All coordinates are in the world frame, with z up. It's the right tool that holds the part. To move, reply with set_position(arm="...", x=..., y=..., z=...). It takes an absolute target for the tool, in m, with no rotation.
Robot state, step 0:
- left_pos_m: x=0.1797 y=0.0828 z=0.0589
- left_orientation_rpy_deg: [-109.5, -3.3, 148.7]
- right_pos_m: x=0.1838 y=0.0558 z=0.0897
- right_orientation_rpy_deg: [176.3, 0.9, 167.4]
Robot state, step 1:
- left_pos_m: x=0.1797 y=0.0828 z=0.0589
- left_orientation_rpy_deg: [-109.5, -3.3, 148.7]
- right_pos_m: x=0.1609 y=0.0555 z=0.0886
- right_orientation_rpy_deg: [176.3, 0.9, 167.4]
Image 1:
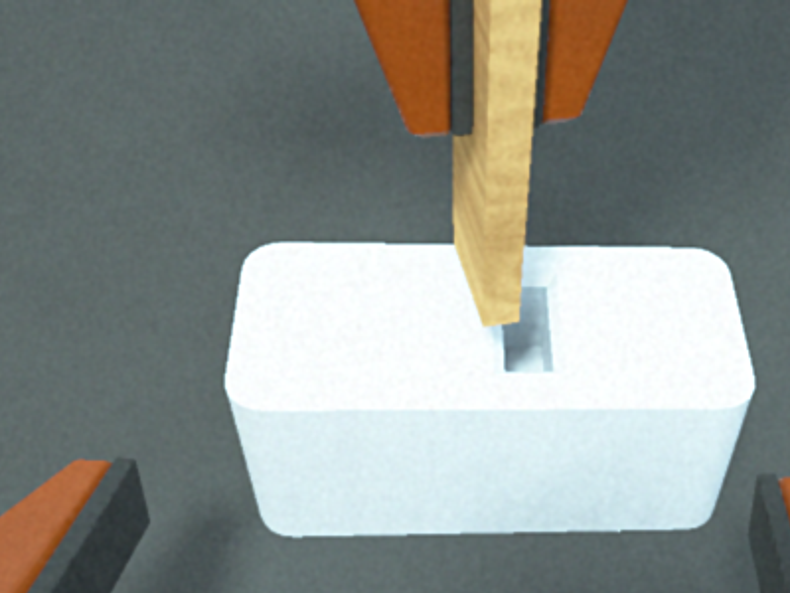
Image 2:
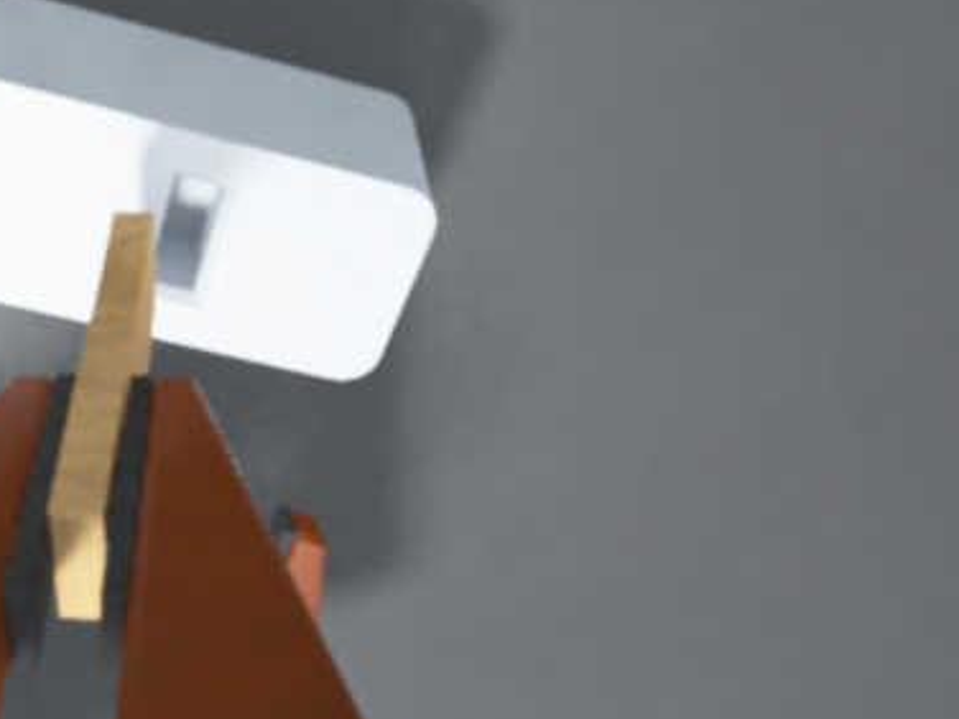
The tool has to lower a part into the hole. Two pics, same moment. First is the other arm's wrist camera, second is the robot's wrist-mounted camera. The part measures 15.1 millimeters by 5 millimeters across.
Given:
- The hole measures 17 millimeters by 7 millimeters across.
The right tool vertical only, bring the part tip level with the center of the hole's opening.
set_position(arm="right", x=0.1609, y=0.0555, z=0.0815)
